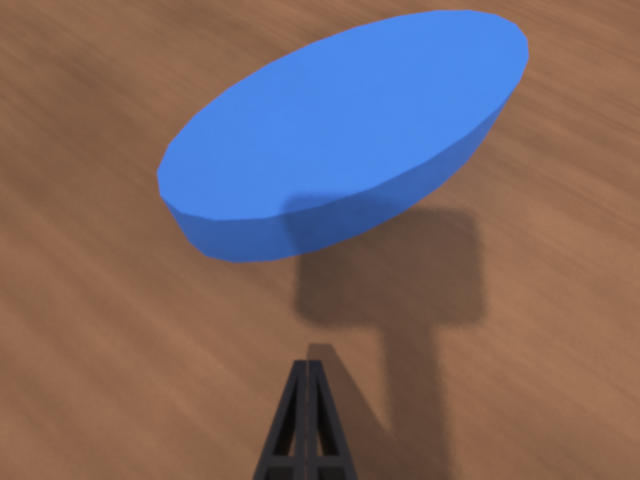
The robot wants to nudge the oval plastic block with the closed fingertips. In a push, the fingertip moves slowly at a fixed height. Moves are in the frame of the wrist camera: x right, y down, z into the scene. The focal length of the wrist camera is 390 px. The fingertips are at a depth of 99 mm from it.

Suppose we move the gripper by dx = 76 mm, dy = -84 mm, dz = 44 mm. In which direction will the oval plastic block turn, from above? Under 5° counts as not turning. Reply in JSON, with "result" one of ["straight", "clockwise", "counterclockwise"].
{"result": "straight"}
